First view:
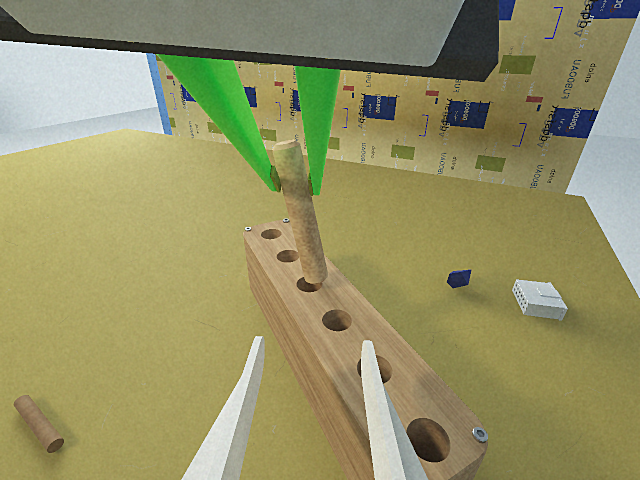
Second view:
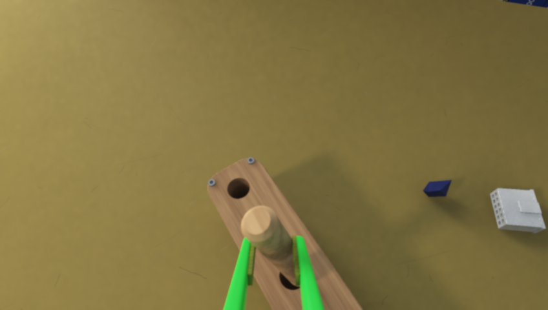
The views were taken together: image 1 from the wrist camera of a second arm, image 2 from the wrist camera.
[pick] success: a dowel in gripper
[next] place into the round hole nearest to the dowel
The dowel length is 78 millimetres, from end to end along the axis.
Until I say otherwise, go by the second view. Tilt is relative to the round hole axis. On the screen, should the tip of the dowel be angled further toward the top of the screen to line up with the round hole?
Yes

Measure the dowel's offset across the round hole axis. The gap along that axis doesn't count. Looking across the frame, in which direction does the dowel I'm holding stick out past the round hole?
To the right.

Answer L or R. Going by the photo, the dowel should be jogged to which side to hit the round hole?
L

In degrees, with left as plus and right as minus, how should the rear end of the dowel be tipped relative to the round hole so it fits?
-12°

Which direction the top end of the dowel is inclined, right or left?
It is inclined to the left.

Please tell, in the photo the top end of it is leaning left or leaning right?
left
